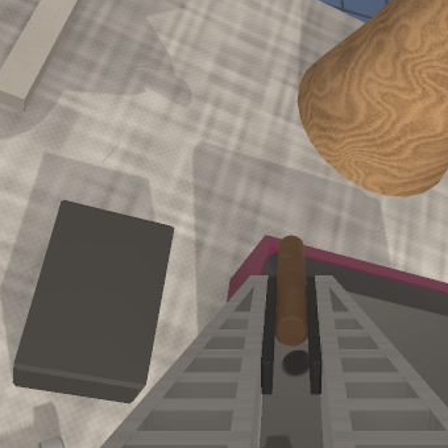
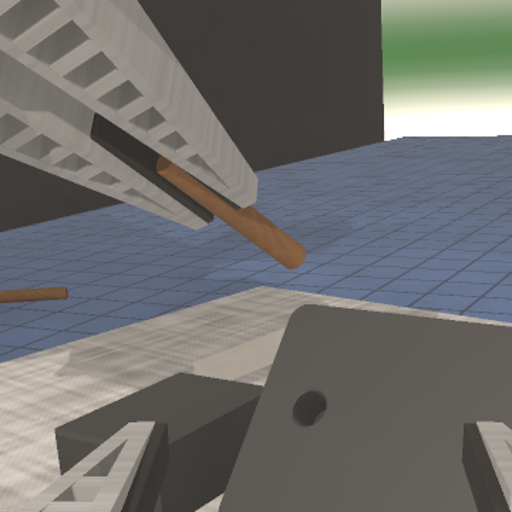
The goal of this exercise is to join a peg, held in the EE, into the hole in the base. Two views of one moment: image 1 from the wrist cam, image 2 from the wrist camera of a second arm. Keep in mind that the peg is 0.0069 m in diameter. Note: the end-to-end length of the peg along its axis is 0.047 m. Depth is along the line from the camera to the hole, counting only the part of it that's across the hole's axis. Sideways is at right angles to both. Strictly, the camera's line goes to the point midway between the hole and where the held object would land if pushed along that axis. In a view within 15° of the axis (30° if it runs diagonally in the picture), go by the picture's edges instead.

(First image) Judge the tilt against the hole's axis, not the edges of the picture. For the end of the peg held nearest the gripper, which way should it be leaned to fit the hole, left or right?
right

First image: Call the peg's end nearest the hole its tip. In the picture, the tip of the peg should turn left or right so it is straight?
left

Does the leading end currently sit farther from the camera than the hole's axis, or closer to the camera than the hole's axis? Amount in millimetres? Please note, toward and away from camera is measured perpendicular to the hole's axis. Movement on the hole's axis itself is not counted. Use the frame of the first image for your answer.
39 mm closer

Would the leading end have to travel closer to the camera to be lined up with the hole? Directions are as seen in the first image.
No

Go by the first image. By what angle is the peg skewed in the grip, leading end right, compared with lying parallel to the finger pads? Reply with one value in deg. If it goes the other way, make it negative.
0

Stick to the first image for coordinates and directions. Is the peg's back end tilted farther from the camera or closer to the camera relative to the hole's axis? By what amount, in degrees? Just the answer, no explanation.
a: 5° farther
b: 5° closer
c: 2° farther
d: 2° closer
b

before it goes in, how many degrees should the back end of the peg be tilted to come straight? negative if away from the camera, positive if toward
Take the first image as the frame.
-5°
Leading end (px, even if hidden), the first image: (291, 246)
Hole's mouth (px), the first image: (297, 363)
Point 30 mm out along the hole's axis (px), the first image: (319, 428)
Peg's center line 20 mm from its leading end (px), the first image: (291, 277)
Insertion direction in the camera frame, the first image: [-0.19, -0.36, 0.91]
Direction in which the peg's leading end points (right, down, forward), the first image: [0.00, -0.34, 0.94]
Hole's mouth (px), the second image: (308, 407)
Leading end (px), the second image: (296, 258)
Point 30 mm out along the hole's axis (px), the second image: (244, 354)
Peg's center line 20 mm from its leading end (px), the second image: (245, 219)
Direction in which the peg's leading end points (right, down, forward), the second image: [0.60, 0.40, 0.69]
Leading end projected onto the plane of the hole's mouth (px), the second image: (303, 265)
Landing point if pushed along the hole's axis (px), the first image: (288, 241)
